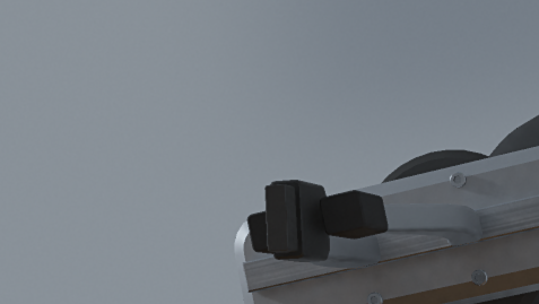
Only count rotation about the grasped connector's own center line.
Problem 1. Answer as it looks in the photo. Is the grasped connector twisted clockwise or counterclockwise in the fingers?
clockwise
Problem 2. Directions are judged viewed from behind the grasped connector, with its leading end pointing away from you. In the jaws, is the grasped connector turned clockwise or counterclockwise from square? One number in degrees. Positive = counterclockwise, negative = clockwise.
9
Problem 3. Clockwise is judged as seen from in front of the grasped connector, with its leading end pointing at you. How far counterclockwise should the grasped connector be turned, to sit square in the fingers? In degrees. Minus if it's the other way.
9
